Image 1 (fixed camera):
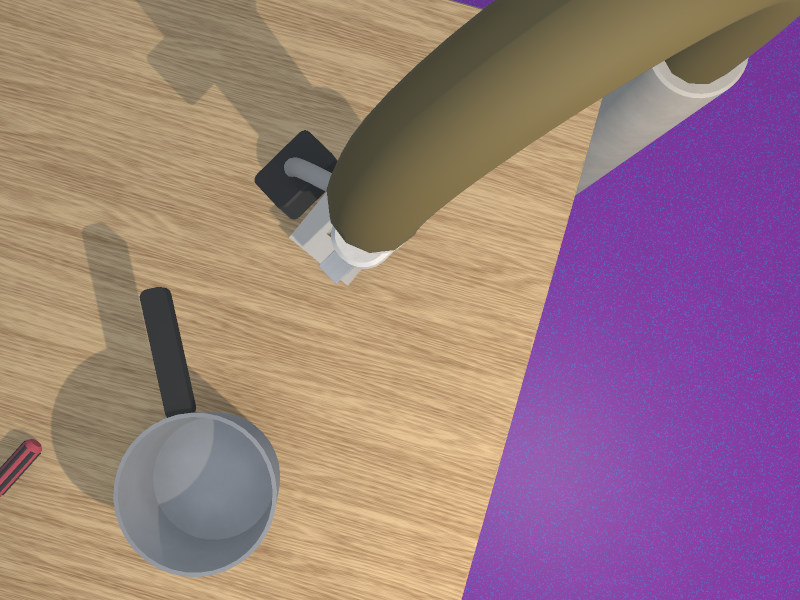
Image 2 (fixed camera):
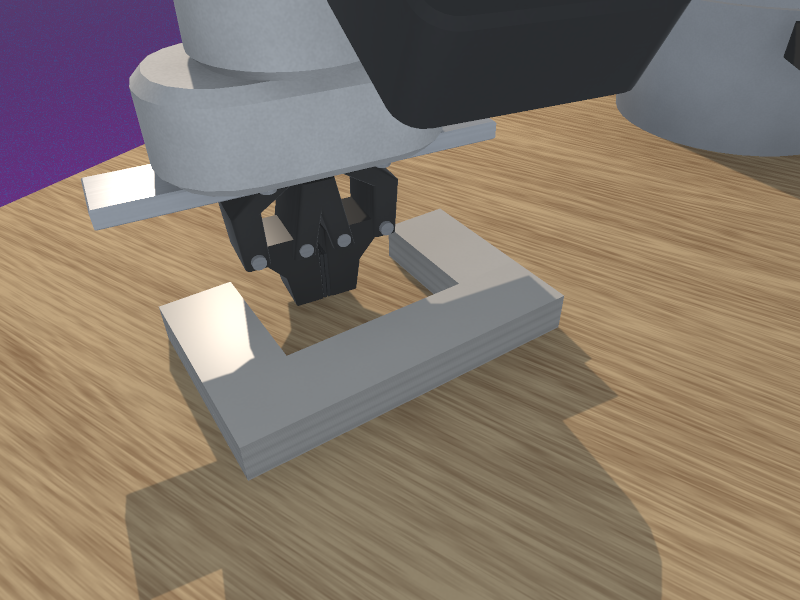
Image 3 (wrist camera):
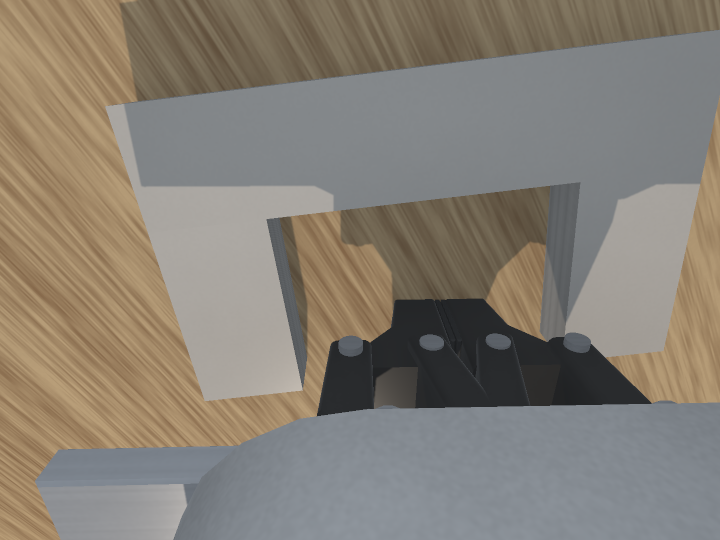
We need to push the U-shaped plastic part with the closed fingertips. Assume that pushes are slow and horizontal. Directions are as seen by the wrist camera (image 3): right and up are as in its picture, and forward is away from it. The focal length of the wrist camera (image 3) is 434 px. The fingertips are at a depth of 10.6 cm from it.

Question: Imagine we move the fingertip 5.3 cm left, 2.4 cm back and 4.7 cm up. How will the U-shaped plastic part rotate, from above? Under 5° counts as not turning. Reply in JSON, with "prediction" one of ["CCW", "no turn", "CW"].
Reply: {"prediction": "CW"}
